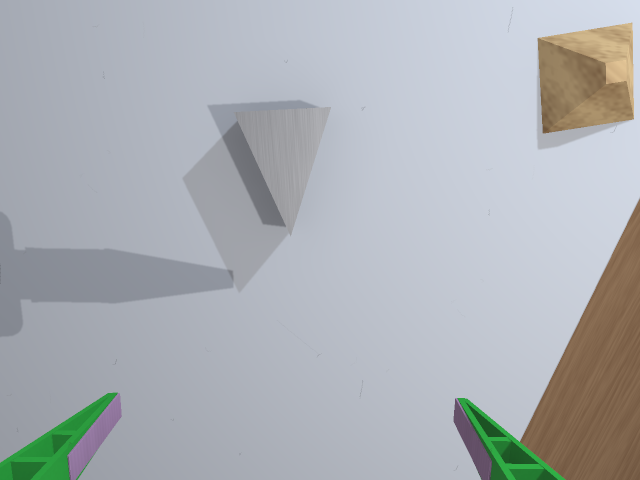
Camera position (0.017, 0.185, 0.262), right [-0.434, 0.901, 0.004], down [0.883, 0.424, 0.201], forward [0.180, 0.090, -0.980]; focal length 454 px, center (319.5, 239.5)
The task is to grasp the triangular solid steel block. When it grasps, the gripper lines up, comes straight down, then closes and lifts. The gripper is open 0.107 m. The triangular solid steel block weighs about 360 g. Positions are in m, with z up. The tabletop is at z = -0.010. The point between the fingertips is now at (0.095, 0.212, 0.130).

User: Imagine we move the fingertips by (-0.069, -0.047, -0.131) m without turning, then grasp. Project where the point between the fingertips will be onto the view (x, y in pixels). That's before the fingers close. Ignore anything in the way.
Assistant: (278, 144)

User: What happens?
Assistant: It's held firmly, and lifts cleanly.
